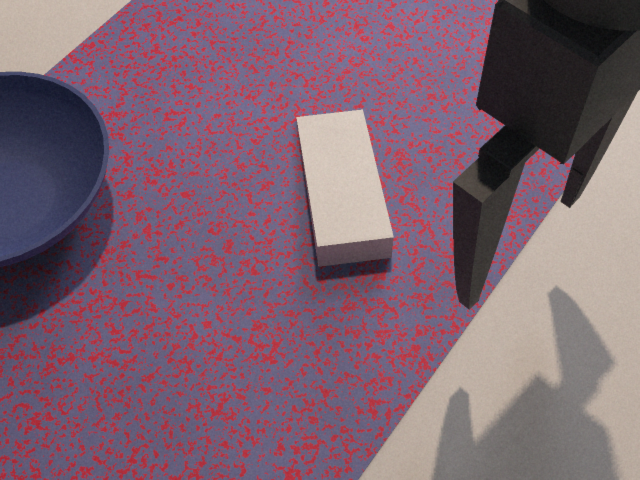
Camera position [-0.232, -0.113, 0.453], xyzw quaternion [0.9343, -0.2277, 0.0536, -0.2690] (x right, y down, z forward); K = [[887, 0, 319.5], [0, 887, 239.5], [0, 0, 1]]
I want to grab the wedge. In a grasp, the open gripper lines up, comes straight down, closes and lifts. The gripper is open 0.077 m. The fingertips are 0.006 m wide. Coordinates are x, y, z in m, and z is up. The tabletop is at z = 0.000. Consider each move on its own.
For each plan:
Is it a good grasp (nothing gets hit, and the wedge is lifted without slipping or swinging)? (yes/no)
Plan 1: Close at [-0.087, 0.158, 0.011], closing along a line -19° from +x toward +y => yes
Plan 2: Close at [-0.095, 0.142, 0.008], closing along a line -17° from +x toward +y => yes
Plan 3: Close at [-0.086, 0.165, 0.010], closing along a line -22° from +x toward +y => yes
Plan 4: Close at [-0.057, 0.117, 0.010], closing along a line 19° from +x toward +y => no
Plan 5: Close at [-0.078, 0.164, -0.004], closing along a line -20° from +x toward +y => no
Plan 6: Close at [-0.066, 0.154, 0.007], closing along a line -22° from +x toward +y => no
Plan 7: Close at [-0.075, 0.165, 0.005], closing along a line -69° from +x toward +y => no
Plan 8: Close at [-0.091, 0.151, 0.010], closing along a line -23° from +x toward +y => yes
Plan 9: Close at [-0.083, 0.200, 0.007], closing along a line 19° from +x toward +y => no
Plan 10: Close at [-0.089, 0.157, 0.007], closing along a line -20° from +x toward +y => yes
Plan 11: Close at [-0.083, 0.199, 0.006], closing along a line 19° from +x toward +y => no
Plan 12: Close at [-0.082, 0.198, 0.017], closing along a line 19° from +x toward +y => no
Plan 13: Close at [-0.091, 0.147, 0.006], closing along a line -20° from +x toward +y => yes
